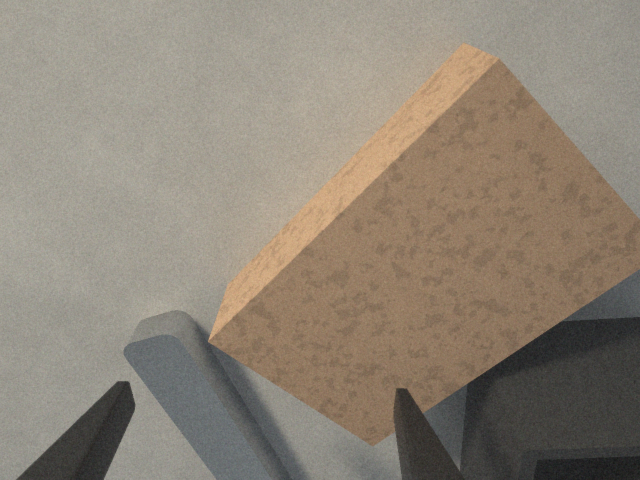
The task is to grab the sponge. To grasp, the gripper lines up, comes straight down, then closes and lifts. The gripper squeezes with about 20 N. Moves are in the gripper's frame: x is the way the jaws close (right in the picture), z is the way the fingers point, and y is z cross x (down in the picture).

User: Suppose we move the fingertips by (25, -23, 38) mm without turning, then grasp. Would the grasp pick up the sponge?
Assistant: No.

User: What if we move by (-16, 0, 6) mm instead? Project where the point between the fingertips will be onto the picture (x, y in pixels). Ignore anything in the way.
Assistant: (204, 377)

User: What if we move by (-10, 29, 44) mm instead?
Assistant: (255, 358)

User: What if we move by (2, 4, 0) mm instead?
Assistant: (271, 408)

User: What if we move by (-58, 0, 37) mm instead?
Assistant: (100, 301)

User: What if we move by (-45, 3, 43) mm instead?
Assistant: (147, 297)
